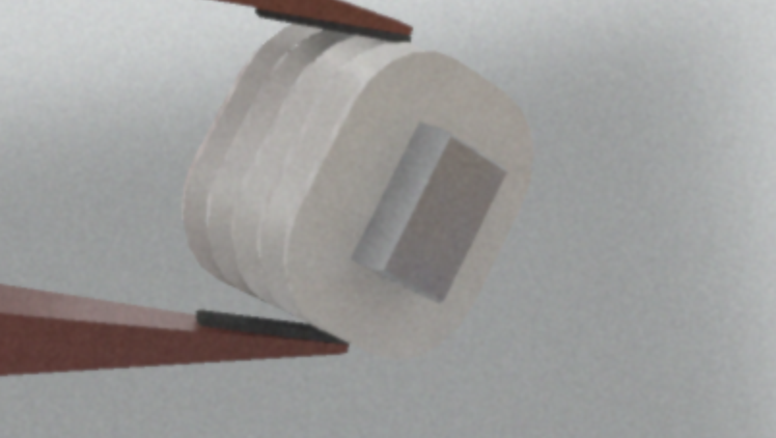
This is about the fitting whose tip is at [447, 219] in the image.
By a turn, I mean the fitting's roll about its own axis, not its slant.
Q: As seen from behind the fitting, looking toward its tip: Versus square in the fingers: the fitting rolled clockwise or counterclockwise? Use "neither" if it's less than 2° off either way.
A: counterclockwise

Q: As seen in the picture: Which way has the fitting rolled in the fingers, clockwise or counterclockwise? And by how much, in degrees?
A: clockwise, 20°

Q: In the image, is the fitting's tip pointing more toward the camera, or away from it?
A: toward

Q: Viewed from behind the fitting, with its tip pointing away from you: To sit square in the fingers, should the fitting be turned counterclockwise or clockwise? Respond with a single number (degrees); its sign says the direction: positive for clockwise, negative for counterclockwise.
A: 20
